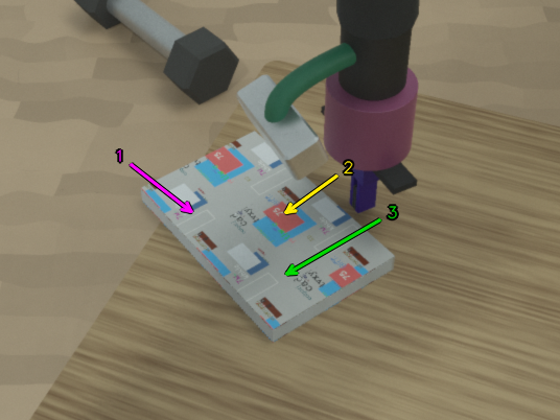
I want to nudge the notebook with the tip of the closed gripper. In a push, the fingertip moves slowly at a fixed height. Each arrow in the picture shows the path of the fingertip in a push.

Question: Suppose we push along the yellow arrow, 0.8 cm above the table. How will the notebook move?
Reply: It slides along with almost no turn.
